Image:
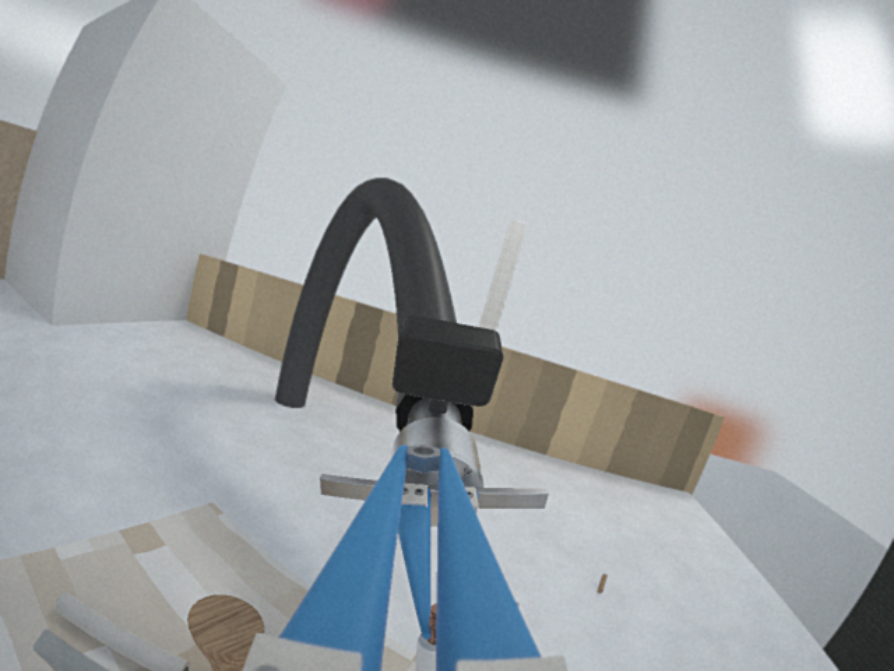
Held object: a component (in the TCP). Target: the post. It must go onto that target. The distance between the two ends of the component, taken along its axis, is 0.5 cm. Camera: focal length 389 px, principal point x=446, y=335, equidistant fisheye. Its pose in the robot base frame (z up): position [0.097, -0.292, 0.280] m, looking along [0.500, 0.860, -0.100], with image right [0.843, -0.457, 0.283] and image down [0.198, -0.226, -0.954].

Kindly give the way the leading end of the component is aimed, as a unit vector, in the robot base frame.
[0.16, -0.11, -0.98]

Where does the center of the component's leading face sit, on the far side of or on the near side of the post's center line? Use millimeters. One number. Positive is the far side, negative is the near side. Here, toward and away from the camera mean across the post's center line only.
-1.0

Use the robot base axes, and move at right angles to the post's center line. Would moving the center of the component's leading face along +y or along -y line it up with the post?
-y

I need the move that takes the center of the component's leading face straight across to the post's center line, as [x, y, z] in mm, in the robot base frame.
[8.7, -3.8, 1.9]
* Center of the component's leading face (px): x=422, y=466
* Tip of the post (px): x=438, y=607
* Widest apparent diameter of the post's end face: 16 px
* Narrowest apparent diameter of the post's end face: 10 px
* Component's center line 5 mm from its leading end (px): x=423, y=451
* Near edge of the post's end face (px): x=438, y=613
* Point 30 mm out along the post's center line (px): x=445, y=546
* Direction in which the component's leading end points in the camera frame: [-0.09, 0.99, 0.08]
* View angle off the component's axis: 66 degrees
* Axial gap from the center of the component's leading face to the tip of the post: 59.8 mm
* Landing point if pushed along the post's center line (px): x=412, y=607
